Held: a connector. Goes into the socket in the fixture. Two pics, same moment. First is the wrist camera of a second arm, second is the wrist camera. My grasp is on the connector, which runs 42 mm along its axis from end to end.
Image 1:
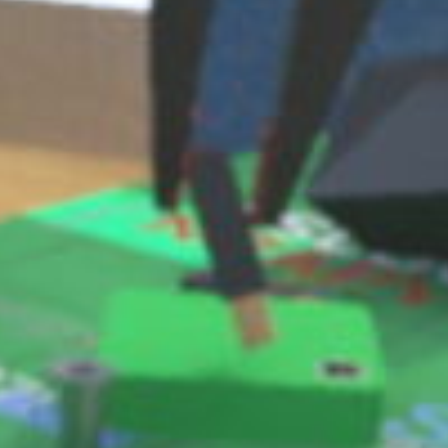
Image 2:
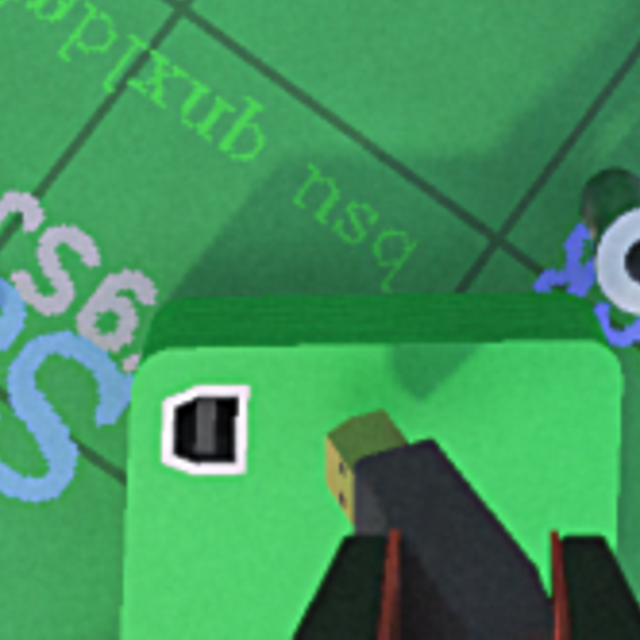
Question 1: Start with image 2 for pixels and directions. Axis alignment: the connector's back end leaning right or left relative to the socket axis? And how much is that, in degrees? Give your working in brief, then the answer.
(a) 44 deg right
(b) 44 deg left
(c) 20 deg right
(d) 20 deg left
Tip at [354, 449]
30 mm back along its center line: [465, 611]
If it were straight, that would be at [360, 633]
The difference has a component of 105.8 px right
At about 10.43 px/mm, that's 105.8 / 10.43 = 10.1 mm
Its back end leans asin(10.1 / 30) = 20° that way, so its tip points left
=> c
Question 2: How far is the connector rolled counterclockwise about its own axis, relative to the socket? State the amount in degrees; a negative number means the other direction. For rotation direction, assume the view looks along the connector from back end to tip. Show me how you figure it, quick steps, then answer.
Across its tip, its midline runs from [324, 457] to [382, 441]
Matched to the socket, that would run from [324, 456] to [382, 442]
So it's rolled about 2° counterclockwise
=> +2
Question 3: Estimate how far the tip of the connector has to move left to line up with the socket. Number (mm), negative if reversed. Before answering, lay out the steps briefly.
Tip at [354, 449], socket at [204, 429]
Gap along the axis ≈ 5.5 mm
Pushed straight in, it lands at [353, 423]
Its miss has a component of 147.7 px right
Scale that way ≈ 8.3 px/mm
Offset = 147.7 / 8.3 = 17.8 mm
=> +17.8
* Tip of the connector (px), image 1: [259, 340]
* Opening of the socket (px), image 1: [342, 369]
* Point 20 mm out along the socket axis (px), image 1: [350, 279]
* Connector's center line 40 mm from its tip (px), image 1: [205, 160]
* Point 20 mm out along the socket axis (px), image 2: [186, 537]
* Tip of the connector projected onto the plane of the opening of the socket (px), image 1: [257, 365]
